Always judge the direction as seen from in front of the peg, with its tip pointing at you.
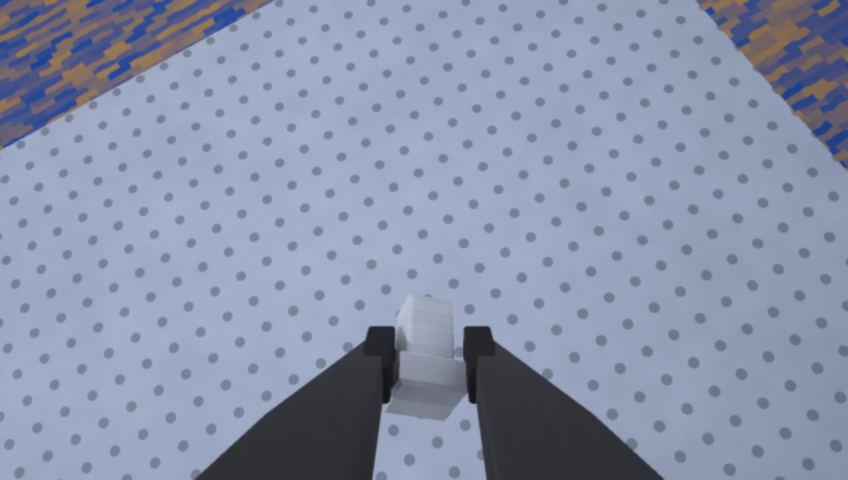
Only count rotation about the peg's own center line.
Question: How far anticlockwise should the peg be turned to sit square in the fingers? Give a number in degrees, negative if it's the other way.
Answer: -18
